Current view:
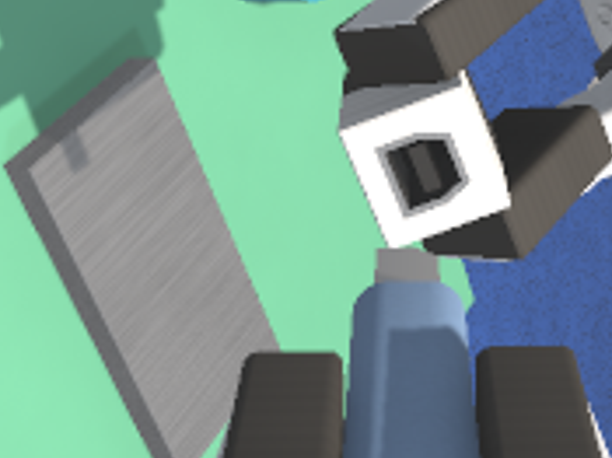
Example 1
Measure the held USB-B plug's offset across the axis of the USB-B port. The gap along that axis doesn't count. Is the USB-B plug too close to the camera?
No.
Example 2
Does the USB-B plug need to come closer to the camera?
Yes.
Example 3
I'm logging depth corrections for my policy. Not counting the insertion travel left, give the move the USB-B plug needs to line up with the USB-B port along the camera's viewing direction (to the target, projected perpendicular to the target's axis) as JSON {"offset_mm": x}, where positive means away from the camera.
{"offset_mm": -8.0}
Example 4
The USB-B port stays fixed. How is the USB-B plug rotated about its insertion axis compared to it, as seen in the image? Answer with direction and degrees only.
clockwise 20.4 degrees
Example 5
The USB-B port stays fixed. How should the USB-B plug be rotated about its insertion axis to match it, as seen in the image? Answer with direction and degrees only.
counterclockwise 20.4 degrees
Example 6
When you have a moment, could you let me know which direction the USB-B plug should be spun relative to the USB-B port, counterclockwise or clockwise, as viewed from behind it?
Counterclockwise
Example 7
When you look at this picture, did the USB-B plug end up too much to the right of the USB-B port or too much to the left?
left
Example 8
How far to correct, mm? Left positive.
-2.6 mm
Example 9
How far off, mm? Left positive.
2.6 mm
